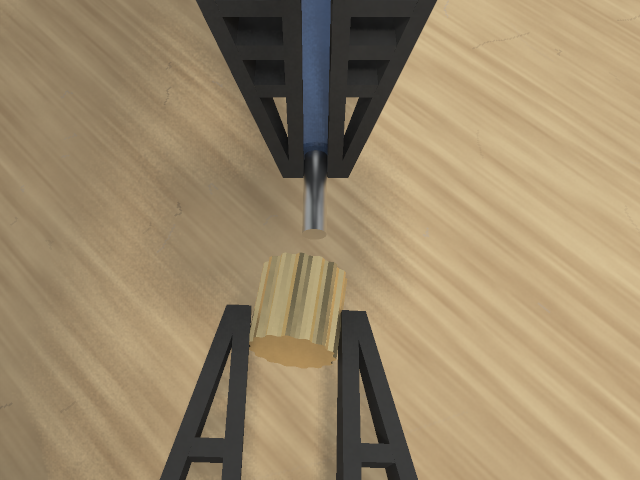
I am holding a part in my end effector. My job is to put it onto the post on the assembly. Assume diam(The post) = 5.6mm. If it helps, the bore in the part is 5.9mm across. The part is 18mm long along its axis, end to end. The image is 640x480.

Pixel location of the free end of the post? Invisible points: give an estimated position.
[314, 234]

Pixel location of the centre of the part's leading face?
[305, 273]

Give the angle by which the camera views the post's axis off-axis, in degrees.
64 deg

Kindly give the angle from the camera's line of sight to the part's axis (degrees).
64 deg

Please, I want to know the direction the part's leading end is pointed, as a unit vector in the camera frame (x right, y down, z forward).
[0.15, -0.86, 0.49]

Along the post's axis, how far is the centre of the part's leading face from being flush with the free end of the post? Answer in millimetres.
12.2 mm

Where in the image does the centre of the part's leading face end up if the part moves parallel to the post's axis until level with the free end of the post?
[306, 221]

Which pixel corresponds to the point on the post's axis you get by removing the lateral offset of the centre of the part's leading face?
[313, 284]

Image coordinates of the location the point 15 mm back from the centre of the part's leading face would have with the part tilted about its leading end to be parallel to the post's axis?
[303, 341]

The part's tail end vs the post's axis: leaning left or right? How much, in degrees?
left, 7 deg

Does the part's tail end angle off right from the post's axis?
no

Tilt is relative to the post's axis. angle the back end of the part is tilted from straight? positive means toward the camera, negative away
+4°

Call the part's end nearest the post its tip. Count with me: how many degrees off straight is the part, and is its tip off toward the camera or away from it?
4 degrees, away from the camera.

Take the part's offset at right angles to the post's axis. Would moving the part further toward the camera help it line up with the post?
No

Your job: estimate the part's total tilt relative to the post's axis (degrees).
9 deg
